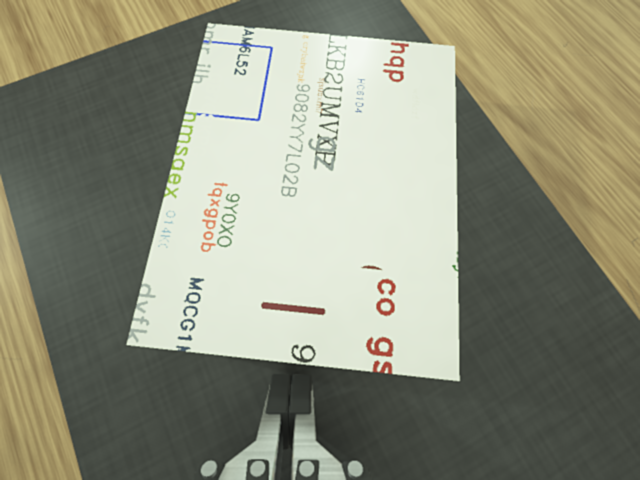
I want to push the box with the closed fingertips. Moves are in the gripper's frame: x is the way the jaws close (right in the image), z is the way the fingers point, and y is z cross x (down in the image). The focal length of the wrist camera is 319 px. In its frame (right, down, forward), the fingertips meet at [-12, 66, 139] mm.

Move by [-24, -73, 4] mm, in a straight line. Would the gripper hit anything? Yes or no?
Yes
